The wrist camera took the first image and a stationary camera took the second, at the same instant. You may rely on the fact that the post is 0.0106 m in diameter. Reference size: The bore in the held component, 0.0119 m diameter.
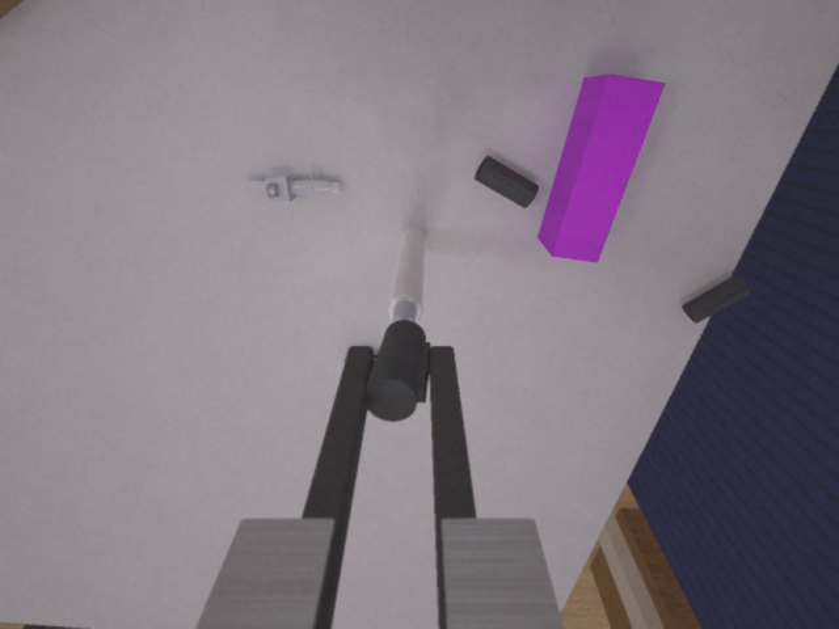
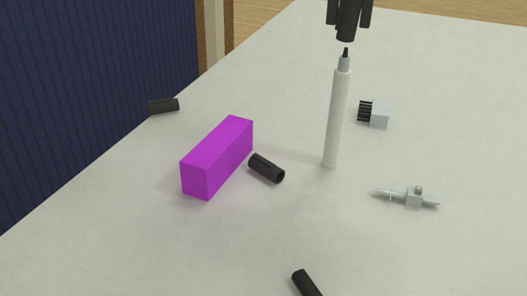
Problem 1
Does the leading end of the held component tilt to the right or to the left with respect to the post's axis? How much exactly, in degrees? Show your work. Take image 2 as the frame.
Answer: Leading end at (344, 39)
30 mm back along its center line: (352, 4)
If it were straight, that would be at (349, 3)
The difference has a component of 2.3 px to the right
At about 1.24 px/mm, that's 2.3 / 1.24 = 1.9 mm
Its rear end leans asin(1.9 / 30) = 4° that way, so its leading end points to the left
=> 4° left
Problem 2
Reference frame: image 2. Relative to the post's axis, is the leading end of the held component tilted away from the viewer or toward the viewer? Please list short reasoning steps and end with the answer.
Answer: If it were straight, the held component would be seen about 70° from end-on
It's seen about 69° from end-on
Its rear end leans 70 - 69 = 1° toward the viewer, so its leading end points away from the viewer
=> Away
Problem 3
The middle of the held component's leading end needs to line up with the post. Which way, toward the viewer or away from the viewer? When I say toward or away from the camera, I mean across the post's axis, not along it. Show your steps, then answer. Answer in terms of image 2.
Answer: Image 2: leading end at (344, 39), post at (346, 47)
Image 1: leading end at (405, 337), post at (402, 335)
Let g be the gap along the axis, d the offset away from image 2's camera, and s the offset to the right in image 2
s ≈ -2.2 mm
In image 2 it looks 7.0 mm out along the axis: 0.94 g + 0.35 d = 7.0
In image 1 it looks 0.8 mm out along the axis: 0.53 g + 0.83 d + 0.17 s = 0.8
Solving: g = 9.1 mm, d = -4.4 mm
=> Away
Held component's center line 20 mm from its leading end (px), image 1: (398, 368)
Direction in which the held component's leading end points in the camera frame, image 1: [0.09, -0.45, 0.89]
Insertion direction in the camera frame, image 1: [0.02, -0.48, 0.88]
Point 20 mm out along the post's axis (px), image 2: (349, 25)
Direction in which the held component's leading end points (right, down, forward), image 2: [-0.08, 0.79, 0.60]
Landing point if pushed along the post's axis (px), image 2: (343, 49)
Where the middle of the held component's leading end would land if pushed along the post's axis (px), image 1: (406, 325)
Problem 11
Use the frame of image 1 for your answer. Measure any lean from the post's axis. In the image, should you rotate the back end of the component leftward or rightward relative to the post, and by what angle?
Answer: Rightward, 4°
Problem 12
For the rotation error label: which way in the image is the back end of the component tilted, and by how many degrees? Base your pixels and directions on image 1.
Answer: Left, 4°
